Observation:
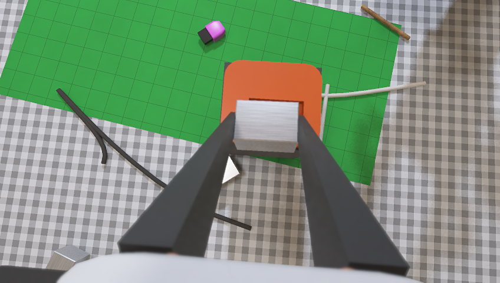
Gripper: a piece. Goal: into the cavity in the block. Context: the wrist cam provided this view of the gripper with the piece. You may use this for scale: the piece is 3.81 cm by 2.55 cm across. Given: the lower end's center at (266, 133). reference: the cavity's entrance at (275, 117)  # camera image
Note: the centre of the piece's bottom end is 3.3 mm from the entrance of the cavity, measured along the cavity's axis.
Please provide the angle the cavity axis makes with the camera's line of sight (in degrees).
12
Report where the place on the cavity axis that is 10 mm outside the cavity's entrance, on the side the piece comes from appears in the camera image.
(276, 115)
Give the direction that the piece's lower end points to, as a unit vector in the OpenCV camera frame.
[0.06, 0.28, 0.96]
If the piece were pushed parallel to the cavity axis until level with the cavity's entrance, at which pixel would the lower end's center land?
(266, 134)
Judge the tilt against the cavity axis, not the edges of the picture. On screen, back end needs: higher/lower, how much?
Lower, 10°
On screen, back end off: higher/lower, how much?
Higher, 10°
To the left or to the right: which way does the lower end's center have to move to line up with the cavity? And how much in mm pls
6.7 mm right
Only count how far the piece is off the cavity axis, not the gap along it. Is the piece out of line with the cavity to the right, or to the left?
left
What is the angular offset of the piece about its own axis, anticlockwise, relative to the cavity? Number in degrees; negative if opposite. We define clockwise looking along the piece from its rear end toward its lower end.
0
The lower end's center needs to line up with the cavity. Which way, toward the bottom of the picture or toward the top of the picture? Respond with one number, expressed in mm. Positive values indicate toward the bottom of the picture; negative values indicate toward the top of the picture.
-11.5
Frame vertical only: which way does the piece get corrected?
Toward the top
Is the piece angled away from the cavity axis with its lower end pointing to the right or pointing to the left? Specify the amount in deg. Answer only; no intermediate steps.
3 degrees right
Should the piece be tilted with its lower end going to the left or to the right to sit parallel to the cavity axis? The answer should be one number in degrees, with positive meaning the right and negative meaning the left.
-3
